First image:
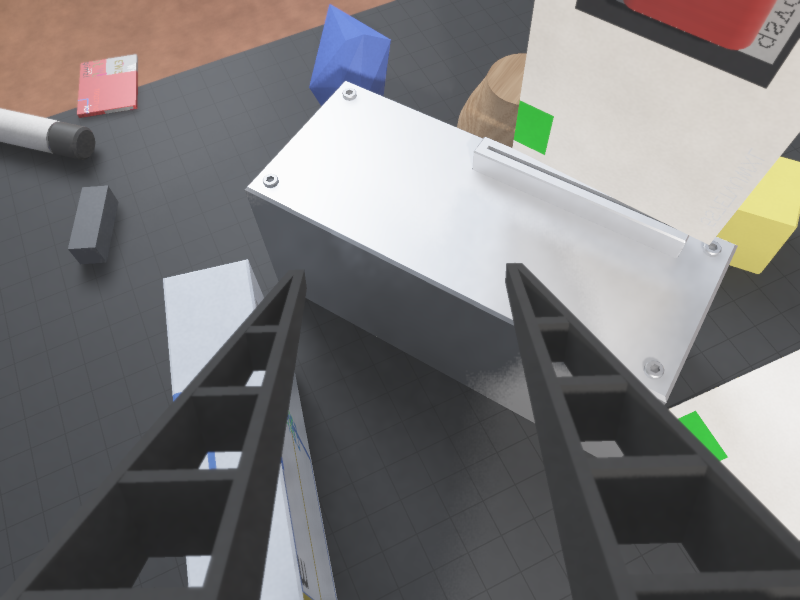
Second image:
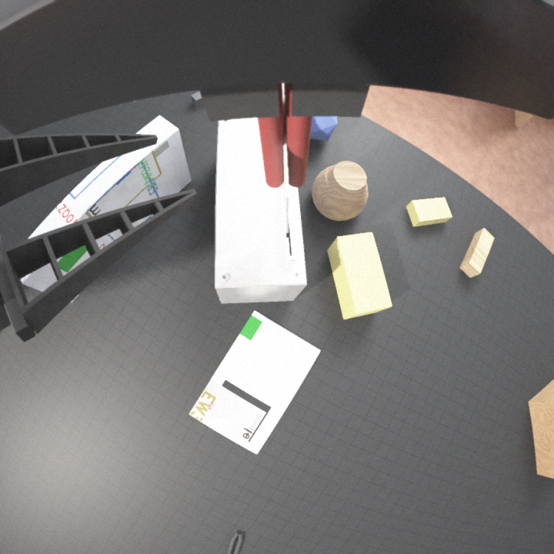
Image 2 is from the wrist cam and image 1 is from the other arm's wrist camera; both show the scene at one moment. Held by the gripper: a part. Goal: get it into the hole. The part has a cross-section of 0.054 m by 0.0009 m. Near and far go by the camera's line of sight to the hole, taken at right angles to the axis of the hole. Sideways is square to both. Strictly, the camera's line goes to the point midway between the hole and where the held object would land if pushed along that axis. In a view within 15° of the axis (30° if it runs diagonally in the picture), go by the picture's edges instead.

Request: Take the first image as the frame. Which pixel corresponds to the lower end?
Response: (607, 193)
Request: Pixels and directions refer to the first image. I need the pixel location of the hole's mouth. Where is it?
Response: (579, 185)
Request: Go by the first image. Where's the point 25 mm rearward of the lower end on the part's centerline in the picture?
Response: (632, 133)
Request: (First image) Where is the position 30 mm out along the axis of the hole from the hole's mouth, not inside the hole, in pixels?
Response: (605, 98)
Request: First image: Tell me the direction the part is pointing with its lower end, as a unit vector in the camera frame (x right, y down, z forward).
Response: [0.07, 0.37, 0.92]
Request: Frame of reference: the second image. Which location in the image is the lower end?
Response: (285, 219)
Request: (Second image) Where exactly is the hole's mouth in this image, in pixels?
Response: (287, 210)
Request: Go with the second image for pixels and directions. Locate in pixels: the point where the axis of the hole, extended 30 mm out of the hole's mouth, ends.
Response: (295, 183)
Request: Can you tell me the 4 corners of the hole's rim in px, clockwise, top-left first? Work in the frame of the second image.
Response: (283, 171), (285, 171), (291, 253), (289, 253)
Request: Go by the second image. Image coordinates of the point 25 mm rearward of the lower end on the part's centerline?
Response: (284, 200)
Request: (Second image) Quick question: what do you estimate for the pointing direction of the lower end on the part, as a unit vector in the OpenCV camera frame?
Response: [0.02, 0.20, 0.98]
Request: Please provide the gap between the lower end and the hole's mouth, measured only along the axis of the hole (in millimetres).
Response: 4
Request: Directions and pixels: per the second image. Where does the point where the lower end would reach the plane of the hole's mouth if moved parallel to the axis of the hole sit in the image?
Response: (284, 222)
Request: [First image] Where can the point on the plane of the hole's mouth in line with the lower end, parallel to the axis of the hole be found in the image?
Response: (603, 204)
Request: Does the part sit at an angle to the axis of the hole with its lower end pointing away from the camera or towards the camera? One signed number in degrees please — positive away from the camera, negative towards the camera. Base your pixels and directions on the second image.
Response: 5
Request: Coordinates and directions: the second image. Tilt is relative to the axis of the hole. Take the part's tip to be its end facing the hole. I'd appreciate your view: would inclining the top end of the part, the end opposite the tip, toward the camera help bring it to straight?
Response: No
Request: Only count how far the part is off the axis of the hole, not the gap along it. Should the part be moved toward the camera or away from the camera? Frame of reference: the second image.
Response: away from the camera
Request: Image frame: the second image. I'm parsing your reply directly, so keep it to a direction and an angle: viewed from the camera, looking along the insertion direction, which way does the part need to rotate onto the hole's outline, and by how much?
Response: counterclockwise 2°
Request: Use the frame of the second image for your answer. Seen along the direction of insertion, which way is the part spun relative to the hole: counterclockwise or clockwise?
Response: It's spun clockwise.
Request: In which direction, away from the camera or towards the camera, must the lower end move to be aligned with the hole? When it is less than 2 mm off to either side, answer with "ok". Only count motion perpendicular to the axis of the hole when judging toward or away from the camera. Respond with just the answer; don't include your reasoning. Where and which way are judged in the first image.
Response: away
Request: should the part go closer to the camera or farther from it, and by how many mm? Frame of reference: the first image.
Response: farther from the camera, 4 mm
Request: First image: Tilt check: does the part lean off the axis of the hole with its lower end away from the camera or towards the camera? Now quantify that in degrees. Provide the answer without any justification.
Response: 8° away
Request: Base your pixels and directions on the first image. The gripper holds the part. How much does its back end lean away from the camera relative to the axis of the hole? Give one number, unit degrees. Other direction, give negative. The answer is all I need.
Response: -8
